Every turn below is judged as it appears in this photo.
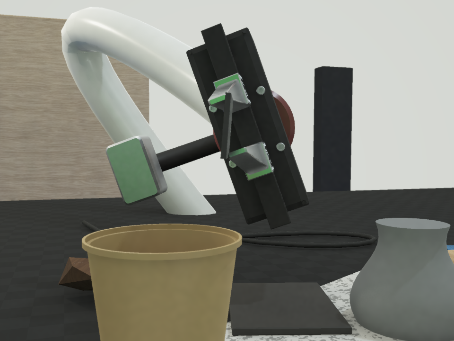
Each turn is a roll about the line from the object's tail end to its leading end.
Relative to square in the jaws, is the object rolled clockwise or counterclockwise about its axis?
clockwise
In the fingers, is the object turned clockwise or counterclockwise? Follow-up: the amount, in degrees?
clockwise, 24 degrees
